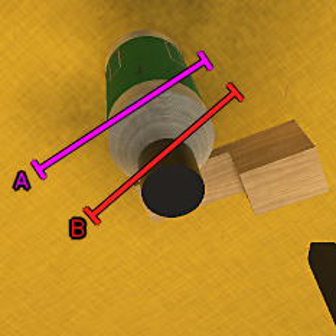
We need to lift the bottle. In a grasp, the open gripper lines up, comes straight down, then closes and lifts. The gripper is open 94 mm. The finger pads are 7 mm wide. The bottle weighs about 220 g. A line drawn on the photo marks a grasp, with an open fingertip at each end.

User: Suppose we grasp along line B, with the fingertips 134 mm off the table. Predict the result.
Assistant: It's held firmly, and lifts cleanly.
